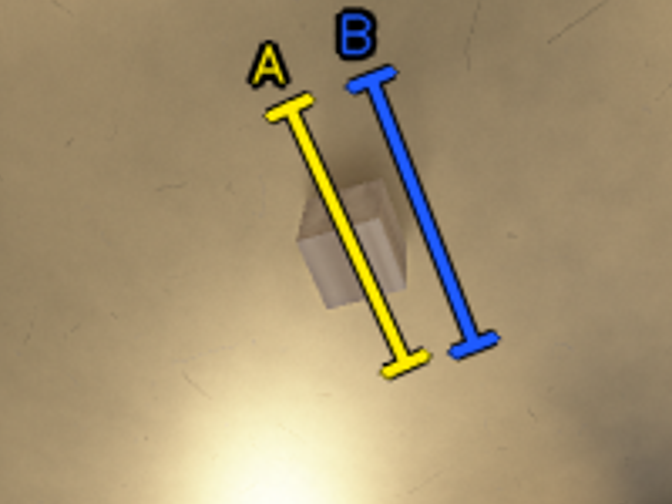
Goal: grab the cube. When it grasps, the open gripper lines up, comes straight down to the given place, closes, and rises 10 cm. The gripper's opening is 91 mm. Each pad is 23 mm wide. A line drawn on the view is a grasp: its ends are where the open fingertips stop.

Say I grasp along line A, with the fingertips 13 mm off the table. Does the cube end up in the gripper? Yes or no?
Yes
